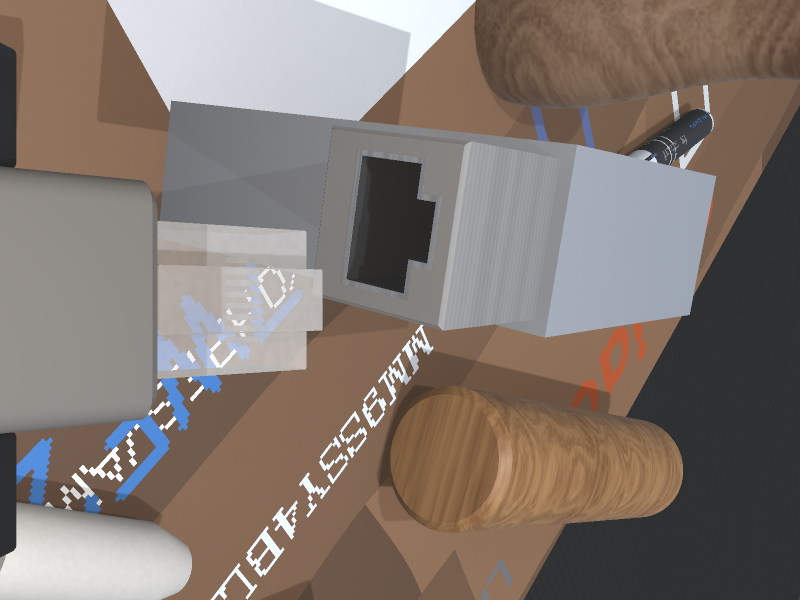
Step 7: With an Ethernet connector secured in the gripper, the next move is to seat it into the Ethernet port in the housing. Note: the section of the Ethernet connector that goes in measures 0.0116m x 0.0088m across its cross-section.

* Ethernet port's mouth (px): (382, 223)
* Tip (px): (285, 299)
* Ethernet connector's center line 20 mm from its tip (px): (54, 299)
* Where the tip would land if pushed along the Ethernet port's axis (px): (374, 294)
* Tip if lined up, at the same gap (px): (294, 219)

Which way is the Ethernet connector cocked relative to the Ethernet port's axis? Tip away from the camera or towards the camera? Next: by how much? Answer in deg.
Towards, 10°

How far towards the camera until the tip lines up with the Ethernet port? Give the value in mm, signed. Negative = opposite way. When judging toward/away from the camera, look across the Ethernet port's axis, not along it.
1

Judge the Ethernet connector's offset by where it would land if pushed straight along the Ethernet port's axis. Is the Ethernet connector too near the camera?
No

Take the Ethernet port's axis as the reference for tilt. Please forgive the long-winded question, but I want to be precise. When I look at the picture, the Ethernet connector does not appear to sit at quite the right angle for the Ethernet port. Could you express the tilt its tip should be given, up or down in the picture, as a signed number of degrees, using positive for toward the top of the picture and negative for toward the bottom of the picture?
+2°

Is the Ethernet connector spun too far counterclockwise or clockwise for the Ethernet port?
Counterclockwise

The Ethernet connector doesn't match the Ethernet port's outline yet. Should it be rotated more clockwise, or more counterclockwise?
It should be rotated more clockwise.
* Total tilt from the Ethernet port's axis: 10°
